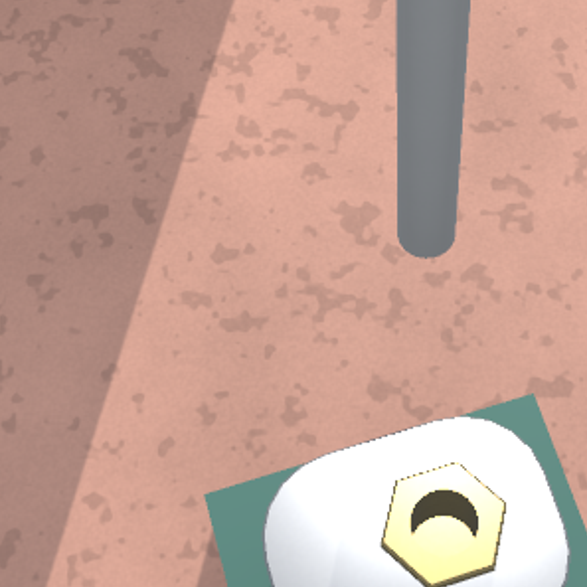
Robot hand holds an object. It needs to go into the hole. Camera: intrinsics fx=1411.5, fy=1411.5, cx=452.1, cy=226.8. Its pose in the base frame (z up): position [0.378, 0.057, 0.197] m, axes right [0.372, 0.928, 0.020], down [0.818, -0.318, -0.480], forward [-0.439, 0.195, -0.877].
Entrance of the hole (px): (444, 522)
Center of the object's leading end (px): (426, 233)
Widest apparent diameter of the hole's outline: 69 px
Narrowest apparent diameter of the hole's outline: 66 px
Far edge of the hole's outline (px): (445, 489)
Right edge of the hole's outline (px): (478, 523)
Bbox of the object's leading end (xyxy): [397, 208, 455, 258]
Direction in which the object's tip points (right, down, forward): [-0.03, 0.51, 0.86]
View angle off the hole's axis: 16.9°
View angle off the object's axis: 30.2°
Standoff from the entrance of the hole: 10.2 mm
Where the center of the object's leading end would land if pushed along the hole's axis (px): (426, 266)
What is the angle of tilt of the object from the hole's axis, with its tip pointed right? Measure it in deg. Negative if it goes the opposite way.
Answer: -0.6
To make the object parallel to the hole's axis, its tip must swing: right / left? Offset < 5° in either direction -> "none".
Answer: none
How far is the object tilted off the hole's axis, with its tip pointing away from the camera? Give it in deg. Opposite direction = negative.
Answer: -1.8
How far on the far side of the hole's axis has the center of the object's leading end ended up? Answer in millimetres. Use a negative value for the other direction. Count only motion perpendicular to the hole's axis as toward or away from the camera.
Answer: 37.6
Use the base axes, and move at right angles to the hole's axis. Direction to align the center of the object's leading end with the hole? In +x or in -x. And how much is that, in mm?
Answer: +x, 36.0 mm
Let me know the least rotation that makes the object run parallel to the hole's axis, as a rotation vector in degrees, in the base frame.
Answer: [1, 1, 0]
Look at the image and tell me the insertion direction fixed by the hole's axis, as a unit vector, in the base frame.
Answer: [0.00, 0.00, -1.00]
